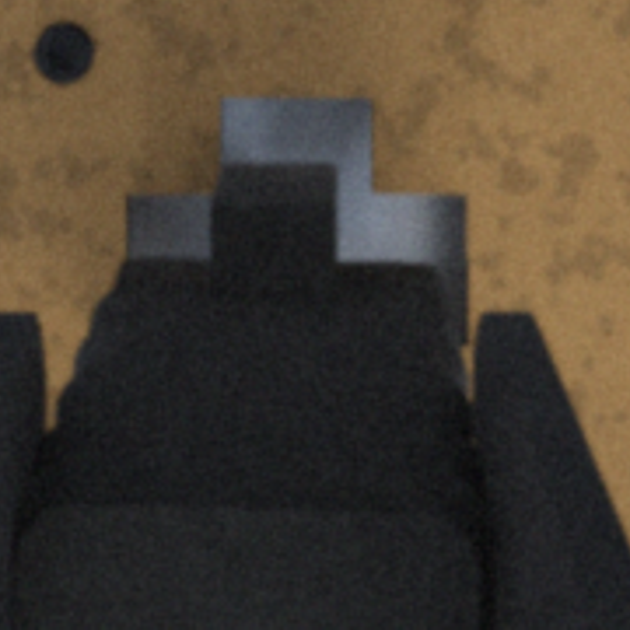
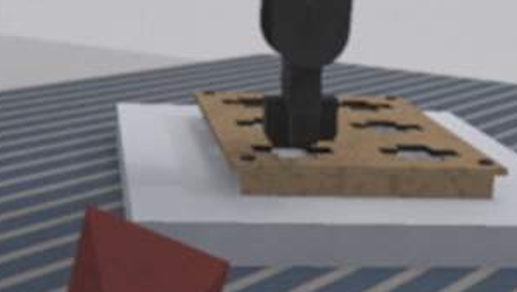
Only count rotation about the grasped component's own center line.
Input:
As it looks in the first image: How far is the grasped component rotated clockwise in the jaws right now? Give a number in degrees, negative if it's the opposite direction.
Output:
0.1
